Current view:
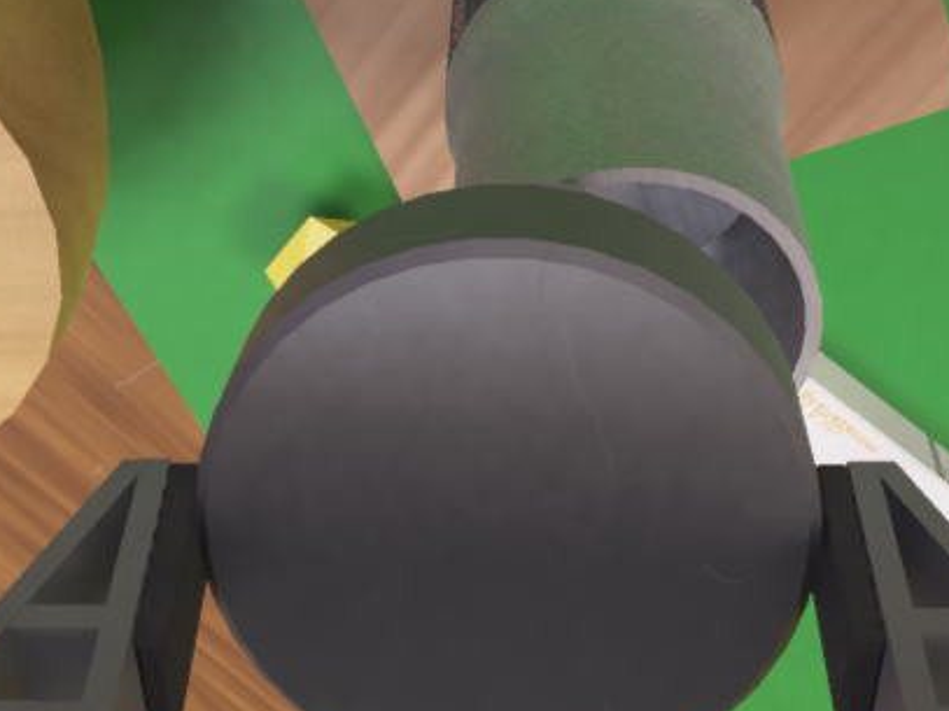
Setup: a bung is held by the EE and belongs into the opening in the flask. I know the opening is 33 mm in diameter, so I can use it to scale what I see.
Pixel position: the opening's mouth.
(632, 331)
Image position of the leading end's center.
(522, 334)
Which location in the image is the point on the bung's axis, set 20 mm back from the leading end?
(513, 435)
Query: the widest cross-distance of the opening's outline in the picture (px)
345
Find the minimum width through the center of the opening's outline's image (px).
280
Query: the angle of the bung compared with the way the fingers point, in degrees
16
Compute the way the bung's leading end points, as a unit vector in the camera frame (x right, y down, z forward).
[0.07, -0.37, 0.92]
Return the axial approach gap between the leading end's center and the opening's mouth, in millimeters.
9
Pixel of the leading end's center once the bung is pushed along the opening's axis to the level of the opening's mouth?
(523, 278)
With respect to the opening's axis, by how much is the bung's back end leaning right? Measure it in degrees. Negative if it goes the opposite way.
-1
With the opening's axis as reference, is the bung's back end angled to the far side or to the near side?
near side
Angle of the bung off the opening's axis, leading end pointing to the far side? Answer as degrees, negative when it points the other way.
12
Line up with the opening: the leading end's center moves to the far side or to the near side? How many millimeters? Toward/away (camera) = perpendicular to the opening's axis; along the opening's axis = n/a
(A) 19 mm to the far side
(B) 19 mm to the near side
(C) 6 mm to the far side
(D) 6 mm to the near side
C
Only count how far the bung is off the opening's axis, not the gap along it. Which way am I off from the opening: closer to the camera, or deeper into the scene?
Closer to the camera.
